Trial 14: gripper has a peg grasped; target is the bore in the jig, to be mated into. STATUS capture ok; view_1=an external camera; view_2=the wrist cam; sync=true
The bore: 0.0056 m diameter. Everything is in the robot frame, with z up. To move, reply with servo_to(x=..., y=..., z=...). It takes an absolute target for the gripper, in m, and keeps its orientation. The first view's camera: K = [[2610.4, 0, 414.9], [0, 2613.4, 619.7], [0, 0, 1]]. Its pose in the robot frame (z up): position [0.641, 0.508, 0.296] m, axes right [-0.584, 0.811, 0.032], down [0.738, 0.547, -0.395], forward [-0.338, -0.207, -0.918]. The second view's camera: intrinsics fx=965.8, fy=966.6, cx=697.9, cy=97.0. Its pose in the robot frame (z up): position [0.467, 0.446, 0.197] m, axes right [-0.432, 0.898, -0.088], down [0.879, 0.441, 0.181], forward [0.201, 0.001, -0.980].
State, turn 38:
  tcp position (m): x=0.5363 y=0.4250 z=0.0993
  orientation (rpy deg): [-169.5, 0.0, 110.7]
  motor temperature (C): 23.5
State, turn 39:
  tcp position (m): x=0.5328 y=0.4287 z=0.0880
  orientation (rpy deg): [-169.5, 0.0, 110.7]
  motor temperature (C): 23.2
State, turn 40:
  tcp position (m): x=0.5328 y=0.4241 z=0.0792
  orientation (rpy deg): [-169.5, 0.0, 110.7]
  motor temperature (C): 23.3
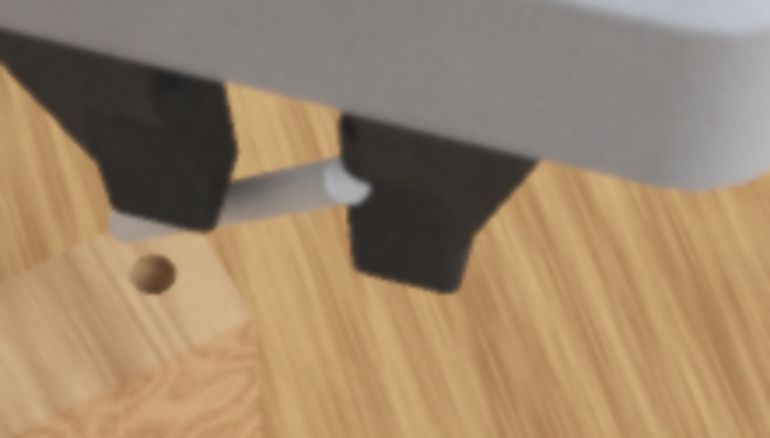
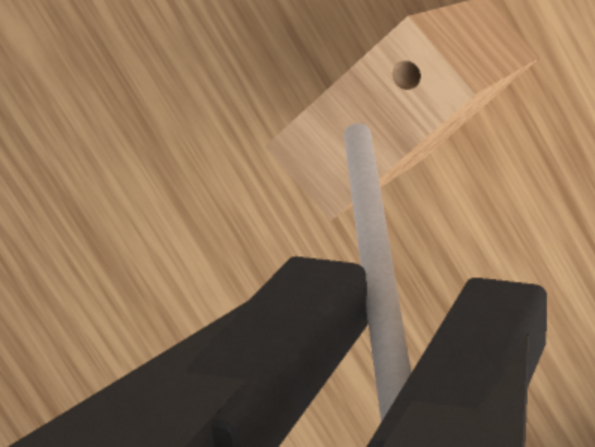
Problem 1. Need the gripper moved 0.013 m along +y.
servo_to(x=0.5328, y=0.4371, z=0.0792)
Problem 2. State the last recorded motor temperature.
23.3 C
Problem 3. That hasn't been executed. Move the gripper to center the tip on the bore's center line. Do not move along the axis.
servo_to(x=0.5268, y=0.4216, z=0.0792)
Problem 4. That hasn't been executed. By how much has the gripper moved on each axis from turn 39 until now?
x=0.0000 y=-0.0046 z=-0.0088
